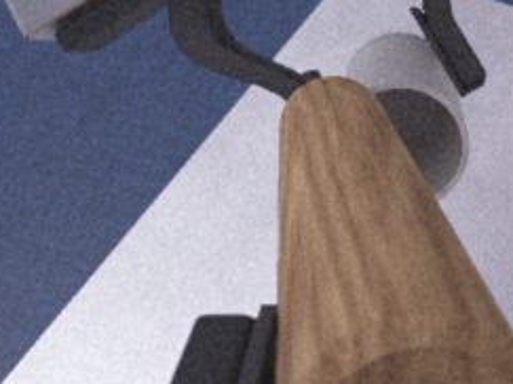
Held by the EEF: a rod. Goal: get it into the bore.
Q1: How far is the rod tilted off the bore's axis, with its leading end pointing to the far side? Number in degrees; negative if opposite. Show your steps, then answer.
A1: Leading end at (332, 126)
50 mm back along its center line: (354, 211)
If it were straight, that would be at (306, 251)
The difference has a component of 40.3 px to the near side
At about 6.35 px/mm, that's 40.3 / 6.35 = 6.3 mm
Its tail end leans asin(6.3 / 50) = 7° that way, so its leading end points to the far side
Answer: 7

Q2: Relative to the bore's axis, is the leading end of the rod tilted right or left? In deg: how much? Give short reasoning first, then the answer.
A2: Leading end at (332, 126)
50 mm back along its center line: (354, 211)
If it were straight, that would be at (306, 251)
The difference has a component of 44.8 px right
At about 6.9 px/mm, that's 44.8 / 6.9 = 6.5 mm
Its tail end leans asin(6.5 / 50) = 7° that way, so its leading end points left
Answer: 7° left

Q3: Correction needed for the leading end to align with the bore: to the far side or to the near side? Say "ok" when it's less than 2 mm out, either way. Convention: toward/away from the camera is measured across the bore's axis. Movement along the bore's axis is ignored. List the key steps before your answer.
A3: Leading end at (332, 126), bore at (400, 147)
Gap along the axis ≈ 1.8 mm
Pushed straight in, it lands at (332, 123)
Its miss has a component of 17.8 px to the near side
Scale that way ≈ 4.48 px/mm
Offset = 17.8 / 4.48 = 4.0 mm
Answer: far side

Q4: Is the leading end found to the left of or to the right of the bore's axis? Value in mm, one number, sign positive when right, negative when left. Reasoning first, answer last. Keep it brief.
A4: Leading end at (332, 126), bore at (400, 147)
Gap along the axis ≈ 1.8 mm
Pushed straight in, it lands at (332, 123)
Its miss has a component of 69.4 px left
Scale that way ≈ 4.74 px/mm
Offset = 69.4 / 4.74 = 14.6 mm
Answer: -14.6

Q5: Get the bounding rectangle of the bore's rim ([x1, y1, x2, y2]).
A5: [339, 88, 462, 204]

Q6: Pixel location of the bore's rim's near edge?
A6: (406, 88)

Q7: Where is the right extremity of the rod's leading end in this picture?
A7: (376, 129)

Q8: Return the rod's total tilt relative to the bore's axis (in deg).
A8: 10
